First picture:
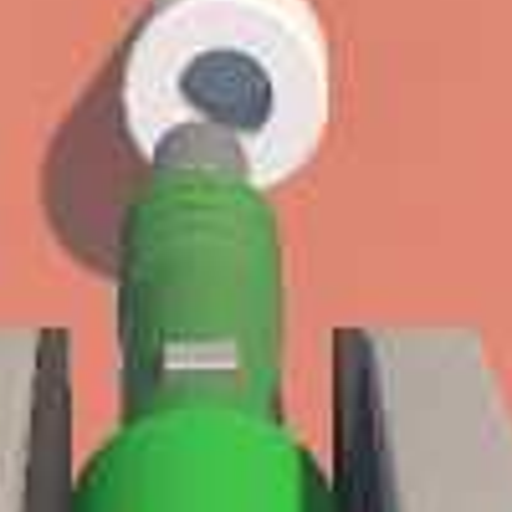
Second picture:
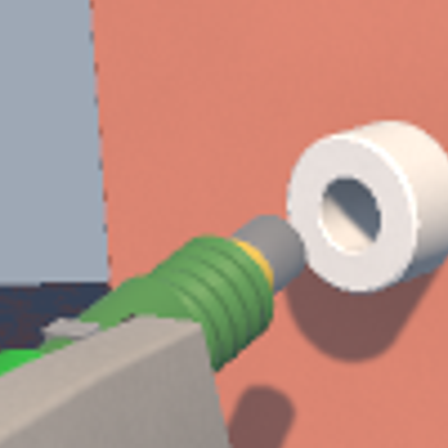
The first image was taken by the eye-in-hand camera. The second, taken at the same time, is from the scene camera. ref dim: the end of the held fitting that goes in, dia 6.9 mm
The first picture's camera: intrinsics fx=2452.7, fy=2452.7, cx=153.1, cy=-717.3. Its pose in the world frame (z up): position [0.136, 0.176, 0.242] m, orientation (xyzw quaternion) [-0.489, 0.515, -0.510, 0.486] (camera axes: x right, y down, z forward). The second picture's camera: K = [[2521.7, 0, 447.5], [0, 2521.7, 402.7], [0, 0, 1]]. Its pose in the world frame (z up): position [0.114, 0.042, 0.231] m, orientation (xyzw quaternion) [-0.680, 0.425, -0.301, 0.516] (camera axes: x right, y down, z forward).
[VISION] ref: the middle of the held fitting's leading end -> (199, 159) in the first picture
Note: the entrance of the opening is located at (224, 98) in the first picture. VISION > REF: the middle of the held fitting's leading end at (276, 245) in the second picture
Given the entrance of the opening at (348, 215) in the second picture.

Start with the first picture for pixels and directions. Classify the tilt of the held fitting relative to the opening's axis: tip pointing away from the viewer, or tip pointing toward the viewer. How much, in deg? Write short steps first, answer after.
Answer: If it were straight, the held fitting would be seen about 20° from end-on
It's seen about 34° from end-on
Its tail end leans 34 - 20 = 14° away from the viewer, so its tip points toward the viewer
Final answer: Toward, 14°

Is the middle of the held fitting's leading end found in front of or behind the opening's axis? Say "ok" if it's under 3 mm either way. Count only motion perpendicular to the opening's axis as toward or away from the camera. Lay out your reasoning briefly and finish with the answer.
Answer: The first picture: tip at (199, 159), opening at (224, 98)
The second picture: tip at (276, 245), opening at (348, 215)
Let g be the gap along the axis, d the offset away from the first picture's camera, and s the offset to the right in the first picture
s ≈ -1.2 mm
In the first picture it looks 4.4 mm out along the axis: 0.33 g + 0.95 d + 0.01 s = 4.4
In the second picture it looks 7.4 mm out along the axis: 0.62 g + 0.36 d - 0.69 s = 7.4
Solving: g = 9.9 mm, d = 1.2 mm
Final answer: ok

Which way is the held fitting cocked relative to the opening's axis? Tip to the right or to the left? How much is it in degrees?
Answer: Left, 5°

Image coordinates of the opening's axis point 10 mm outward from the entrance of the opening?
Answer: (218, 145)

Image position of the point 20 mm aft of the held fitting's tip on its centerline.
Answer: (201, 344)

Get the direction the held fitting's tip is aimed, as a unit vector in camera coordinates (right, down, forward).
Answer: [0.01, -0.25, 0.97]

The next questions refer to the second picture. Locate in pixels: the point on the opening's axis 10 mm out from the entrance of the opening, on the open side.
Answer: (285, 236)

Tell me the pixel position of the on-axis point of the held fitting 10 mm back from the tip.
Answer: (218, 293)

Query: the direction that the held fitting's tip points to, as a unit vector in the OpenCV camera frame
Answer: [0.49, -0.49, 0.72]

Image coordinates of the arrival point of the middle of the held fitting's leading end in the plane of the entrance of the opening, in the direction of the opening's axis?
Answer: (338, 225)

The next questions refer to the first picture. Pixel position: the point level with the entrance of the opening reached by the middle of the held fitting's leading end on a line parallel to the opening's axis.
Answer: (206, 112)

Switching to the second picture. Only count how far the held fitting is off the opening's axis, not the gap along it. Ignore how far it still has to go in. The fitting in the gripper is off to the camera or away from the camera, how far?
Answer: Away from the camera, 1.7 mm.

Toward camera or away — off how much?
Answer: 1.7 mm away from the camera.
